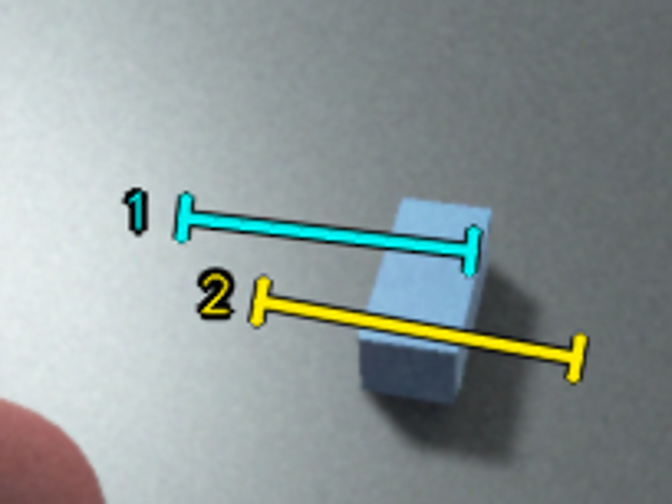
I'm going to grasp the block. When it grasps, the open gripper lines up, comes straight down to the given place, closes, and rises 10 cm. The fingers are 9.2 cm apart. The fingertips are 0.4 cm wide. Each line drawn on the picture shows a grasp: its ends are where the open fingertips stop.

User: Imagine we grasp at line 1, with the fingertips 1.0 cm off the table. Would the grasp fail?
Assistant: Yes.
